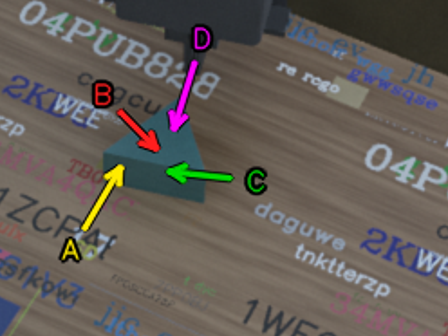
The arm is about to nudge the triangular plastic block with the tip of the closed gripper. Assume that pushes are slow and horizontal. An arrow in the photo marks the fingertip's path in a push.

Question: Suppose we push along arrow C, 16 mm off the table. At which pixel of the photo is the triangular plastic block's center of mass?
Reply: [162, 155]

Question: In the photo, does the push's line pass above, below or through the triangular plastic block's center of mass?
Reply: Below it

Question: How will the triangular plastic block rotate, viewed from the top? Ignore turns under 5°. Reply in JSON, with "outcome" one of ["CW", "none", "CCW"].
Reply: {"outcome": "CW"}
